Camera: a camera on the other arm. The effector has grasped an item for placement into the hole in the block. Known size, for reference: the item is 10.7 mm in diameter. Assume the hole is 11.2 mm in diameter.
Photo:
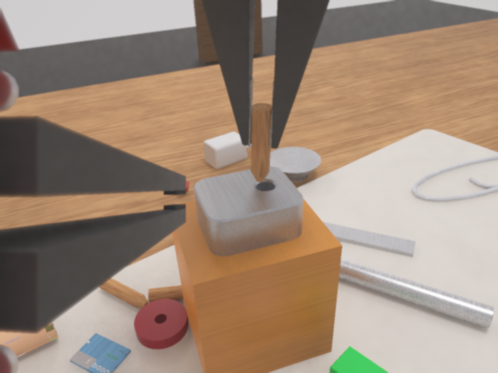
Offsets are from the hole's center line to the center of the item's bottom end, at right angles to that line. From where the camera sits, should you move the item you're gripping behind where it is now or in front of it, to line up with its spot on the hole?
In front

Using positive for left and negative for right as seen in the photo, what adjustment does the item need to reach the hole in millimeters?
-3 mm

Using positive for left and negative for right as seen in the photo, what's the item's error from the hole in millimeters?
+3 mm

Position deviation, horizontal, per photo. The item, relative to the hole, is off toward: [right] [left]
Left

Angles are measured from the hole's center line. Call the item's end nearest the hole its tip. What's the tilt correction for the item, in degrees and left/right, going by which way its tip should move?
3° right

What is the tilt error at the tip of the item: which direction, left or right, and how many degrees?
Left, 3°
